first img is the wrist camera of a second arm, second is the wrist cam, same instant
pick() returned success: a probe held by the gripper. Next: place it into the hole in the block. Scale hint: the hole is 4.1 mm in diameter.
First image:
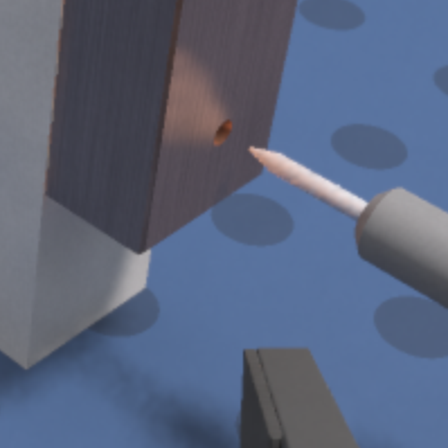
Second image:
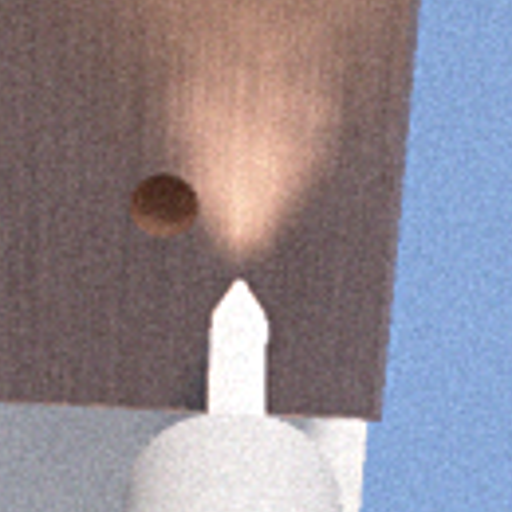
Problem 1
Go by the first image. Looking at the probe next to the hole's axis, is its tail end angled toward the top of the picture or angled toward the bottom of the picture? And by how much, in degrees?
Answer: 0.0°

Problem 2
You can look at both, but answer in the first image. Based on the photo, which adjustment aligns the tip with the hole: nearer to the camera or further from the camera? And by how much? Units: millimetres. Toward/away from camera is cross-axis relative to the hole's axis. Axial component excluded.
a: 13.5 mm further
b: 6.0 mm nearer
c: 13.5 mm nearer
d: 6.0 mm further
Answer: b

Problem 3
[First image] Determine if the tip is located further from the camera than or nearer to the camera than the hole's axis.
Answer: further
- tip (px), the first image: (249, 148)
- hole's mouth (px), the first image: (223, 132)
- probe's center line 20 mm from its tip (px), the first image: (364, 213)
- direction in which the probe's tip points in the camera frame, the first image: [-0.72, -0.45, 0.52]
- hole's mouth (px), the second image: (164, 205)
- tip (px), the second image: (239, 284)
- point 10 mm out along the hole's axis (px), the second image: (157, 290)
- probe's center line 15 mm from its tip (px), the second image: (235, 421)
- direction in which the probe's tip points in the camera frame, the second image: [0.03, -0.54, 0.84]
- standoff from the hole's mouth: 2.1 mm
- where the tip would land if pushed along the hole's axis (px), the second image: (240, 266)
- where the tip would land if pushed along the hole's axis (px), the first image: (238, 142)
